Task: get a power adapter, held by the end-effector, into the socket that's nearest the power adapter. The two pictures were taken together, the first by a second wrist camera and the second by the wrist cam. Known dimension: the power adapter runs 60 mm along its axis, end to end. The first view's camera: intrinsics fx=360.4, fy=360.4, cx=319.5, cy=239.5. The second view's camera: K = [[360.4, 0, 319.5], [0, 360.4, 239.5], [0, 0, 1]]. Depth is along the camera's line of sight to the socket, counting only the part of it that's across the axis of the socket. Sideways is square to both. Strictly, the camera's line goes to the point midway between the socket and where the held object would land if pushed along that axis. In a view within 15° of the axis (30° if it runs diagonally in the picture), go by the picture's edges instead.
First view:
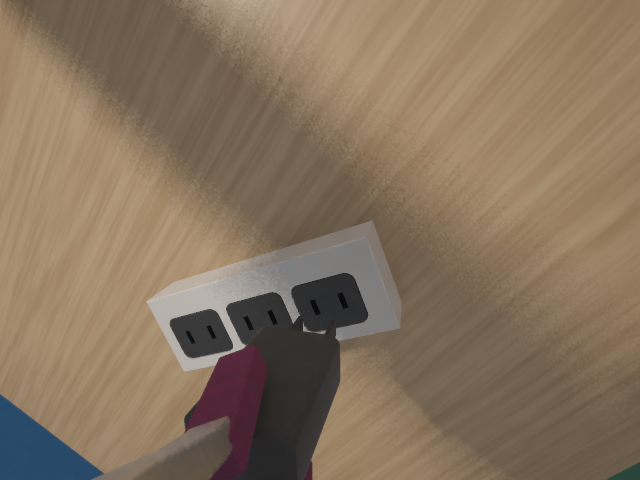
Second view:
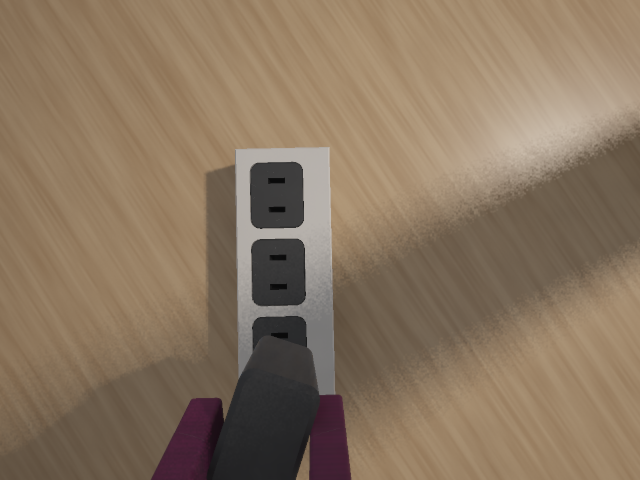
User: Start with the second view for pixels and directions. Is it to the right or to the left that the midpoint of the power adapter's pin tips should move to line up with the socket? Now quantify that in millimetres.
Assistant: 2 mm left

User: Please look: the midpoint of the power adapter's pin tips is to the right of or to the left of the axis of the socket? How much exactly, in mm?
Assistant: 2 mm right

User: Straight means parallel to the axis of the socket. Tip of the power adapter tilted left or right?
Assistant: Left

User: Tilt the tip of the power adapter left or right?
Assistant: Right

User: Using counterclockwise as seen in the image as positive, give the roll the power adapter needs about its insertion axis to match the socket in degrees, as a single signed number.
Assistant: 20

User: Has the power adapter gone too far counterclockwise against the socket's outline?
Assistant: No

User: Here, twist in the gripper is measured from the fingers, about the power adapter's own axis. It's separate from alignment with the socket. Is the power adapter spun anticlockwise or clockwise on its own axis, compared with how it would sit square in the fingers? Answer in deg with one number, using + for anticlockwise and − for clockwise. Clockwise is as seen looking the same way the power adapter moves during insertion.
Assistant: -19

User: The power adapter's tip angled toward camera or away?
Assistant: away

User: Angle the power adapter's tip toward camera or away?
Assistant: toward
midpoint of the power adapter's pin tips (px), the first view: (317, 325)
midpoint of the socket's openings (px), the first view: (328, 304)
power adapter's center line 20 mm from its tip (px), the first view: (298, 356)
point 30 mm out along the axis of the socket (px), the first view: (310, 346)
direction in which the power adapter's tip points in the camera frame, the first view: [0.29, -0.28, 0.92]
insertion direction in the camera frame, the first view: [0.23, -0.32, 0.92]
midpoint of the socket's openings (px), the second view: (279, 350)
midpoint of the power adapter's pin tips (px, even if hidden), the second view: (278, 365)
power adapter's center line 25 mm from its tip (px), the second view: (274, 387)
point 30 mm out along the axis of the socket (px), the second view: (270, 373)
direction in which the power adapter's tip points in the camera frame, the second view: [-0.06, 0.07, 1.00]
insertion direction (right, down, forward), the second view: [-0.01, 0.03, 1.00]
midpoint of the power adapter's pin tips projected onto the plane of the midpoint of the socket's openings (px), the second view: (283, 351)
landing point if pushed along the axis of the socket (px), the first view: (328, 300)

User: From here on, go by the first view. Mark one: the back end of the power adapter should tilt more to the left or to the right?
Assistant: right

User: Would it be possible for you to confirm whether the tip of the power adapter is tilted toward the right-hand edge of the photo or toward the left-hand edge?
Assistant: It is tilted toward the right-hand edge.
